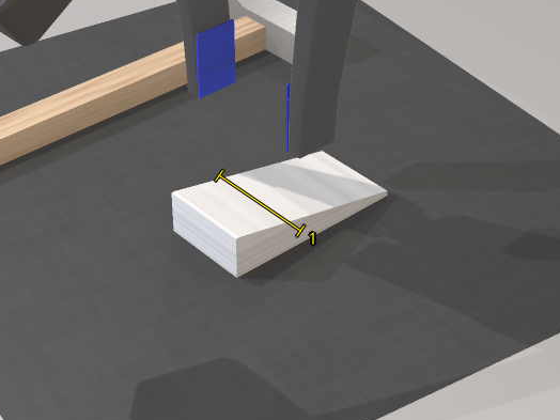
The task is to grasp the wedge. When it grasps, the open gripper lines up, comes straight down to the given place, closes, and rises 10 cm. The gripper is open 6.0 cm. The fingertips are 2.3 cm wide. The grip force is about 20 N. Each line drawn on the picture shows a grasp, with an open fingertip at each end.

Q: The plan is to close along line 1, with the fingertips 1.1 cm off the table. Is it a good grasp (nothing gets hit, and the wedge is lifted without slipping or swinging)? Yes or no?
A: Yes
